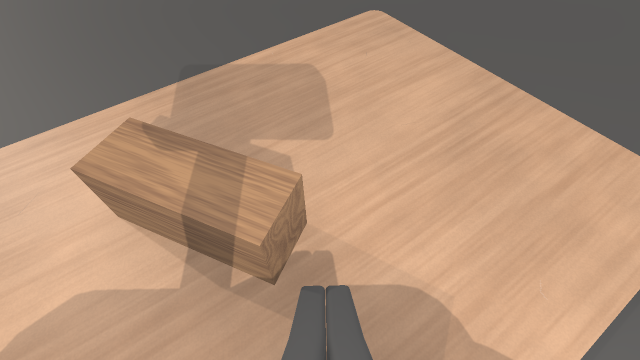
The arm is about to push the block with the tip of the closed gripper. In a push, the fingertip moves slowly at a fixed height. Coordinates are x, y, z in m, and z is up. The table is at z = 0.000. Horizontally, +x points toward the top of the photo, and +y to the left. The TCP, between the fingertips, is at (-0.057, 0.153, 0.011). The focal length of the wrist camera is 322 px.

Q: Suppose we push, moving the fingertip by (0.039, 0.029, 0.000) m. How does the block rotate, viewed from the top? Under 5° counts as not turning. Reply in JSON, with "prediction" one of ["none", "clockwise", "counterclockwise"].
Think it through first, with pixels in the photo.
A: The push goes from (325, 314) to (252, 212).
In the photo, it goes mostly up.
The center of mass is at (199, 198). Projected to the push's height, it's at (203, 205).
The push's line passes right of the center of mass.
Pushing up, right of the center of mass, turns it counterclockwise.
Answer: {"prediction": "counterclockwise"}
